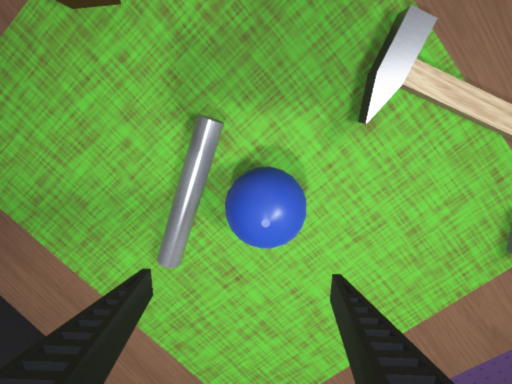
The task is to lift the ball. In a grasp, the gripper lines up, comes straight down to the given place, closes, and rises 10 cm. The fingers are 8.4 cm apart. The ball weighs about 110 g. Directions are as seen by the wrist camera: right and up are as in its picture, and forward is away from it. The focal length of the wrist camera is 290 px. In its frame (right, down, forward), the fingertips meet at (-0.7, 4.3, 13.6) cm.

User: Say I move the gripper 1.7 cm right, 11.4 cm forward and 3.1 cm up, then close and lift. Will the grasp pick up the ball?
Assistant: Yes

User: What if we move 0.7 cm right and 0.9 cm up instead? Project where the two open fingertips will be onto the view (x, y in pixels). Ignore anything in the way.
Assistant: (167, 263) and (346, 268)

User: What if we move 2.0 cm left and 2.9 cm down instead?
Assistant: (110, 342) and (288, 348)

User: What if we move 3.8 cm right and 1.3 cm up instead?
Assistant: (233, 255) and (413, 260)

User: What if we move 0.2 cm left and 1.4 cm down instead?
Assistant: (147, 310) and (325, 316)
